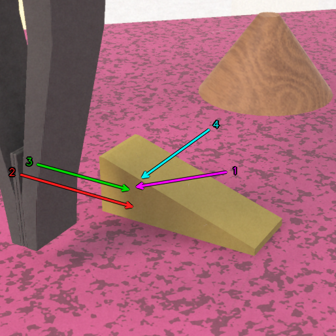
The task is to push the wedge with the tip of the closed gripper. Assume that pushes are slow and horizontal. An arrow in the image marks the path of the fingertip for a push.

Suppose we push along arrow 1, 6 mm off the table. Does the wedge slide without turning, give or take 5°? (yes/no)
no
